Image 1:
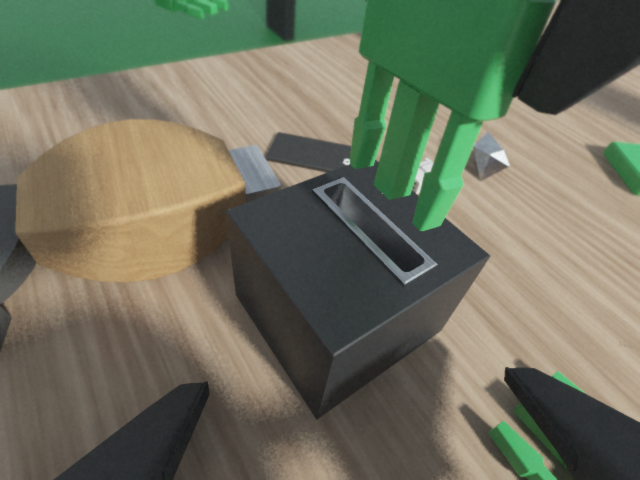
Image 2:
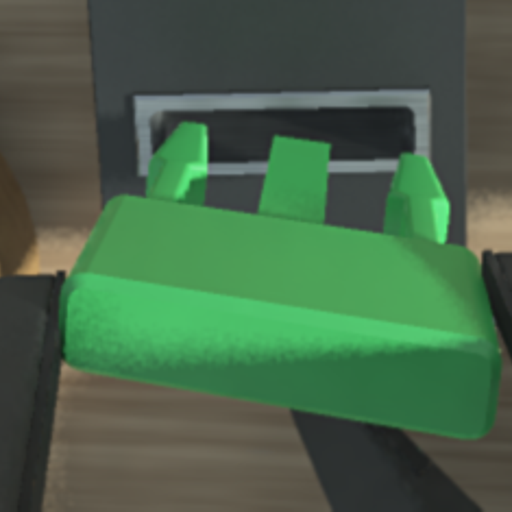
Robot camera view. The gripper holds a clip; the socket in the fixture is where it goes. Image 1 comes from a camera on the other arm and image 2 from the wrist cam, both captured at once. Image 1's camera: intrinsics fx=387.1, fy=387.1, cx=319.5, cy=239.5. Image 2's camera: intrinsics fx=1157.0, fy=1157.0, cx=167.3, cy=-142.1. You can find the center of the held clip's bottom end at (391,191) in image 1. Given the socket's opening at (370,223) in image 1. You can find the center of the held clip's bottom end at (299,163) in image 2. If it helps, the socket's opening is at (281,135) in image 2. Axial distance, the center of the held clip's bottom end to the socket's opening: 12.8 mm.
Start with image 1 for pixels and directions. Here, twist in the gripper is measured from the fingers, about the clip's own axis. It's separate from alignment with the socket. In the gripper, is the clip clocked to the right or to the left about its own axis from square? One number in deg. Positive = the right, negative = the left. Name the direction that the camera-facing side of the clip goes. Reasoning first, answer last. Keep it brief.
Across its leading end, its midline runs from (380,193) to (401,189)
Square in the fingers, that would run from (382,194) to (400,188)
So it's rolled about 8° to the left
Final answer: -8
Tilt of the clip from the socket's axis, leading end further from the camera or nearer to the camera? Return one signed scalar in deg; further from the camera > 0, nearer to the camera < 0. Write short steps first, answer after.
If it were straight, the clip would be seen about 51° from end-on
It's seen about 58° from end-on
Its back end leans 58 - 51 = 7° further from the camera, so its leading end points nearer to the camera
Final answer: -7
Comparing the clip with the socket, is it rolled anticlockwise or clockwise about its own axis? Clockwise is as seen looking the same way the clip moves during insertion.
clockwise
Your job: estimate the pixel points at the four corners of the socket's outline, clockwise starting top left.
(321,190), (342,181), (427,261), (405,274)
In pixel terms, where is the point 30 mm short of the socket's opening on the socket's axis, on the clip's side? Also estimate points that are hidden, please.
(395,132)
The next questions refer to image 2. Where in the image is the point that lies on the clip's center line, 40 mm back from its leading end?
(277,315)
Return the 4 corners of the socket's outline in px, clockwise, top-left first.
(148,110), (415,105), (416,159), (152,164)
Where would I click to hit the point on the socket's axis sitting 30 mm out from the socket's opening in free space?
(287,246)
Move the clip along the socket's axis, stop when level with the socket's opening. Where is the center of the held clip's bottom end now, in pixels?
(296,121)
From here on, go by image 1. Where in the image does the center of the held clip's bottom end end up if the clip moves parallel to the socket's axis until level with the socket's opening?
(380,225)
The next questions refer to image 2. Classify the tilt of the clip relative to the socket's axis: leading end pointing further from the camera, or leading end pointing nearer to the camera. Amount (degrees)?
further, 5°
